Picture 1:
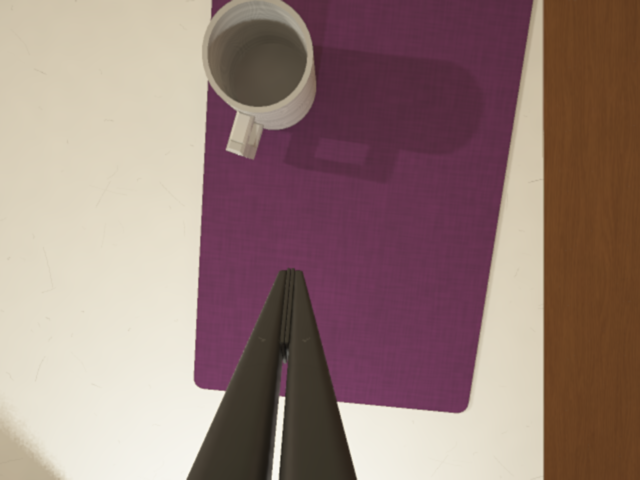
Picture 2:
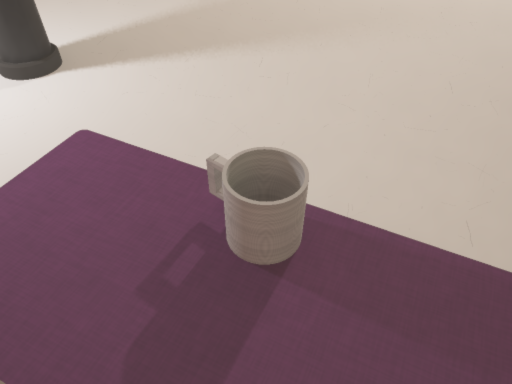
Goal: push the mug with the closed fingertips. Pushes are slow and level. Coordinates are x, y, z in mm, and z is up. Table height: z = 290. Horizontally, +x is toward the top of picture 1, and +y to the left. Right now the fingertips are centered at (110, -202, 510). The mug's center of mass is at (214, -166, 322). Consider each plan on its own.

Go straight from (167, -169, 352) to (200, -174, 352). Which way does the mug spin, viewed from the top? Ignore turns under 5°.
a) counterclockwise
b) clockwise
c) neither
a

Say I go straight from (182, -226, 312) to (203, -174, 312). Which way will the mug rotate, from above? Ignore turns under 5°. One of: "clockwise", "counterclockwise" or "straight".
clockwise

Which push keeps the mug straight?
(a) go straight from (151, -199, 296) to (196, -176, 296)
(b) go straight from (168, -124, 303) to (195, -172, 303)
(a)

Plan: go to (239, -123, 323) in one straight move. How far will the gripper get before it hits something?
About 182 mm

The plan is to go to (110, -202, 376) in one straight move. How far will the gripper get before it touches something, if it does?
All the way

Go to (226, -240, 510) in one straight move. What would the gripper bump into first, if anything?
Nothing
